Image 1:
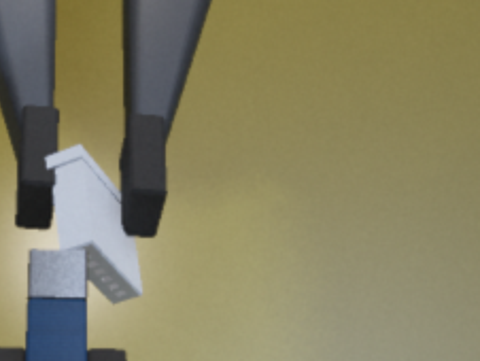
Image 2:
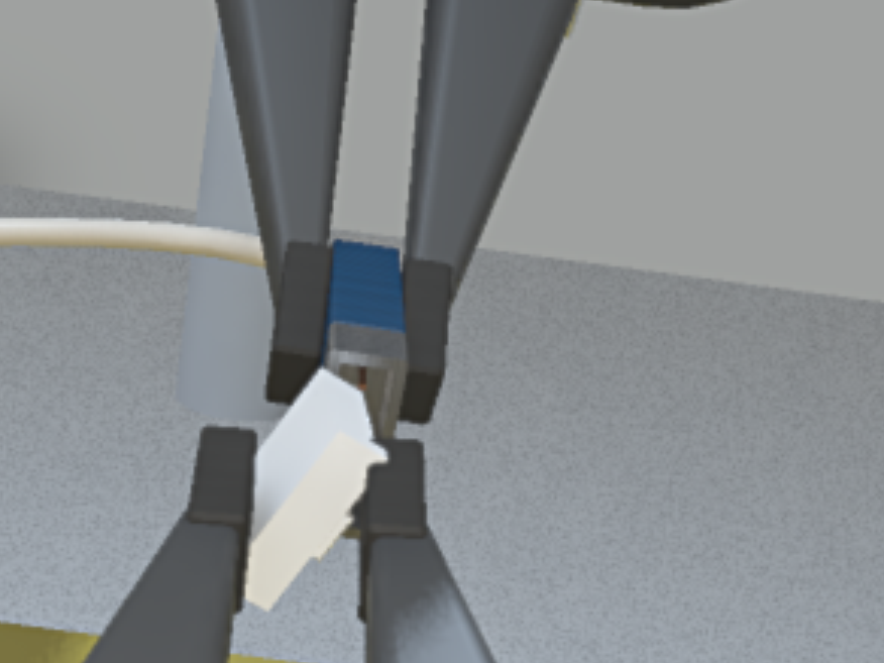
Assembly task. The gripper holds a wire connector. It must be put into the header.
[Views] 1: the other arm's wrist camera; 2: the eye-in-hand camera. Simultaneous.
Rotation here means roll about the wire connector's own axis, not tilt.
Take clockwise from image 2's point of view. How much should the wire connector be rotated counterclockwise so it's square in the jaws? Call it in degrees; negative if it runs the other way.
31.9
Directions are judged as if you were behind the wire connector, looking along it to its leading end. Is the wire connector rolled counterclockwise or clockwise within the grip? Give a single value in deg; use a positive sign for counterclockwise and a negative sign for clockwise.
-31.9
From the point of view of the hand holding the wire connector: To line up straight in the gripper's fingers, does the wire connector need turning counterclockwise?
Yes
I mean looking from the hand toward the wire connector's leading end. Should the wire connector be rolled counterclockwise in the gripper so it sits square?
Yes
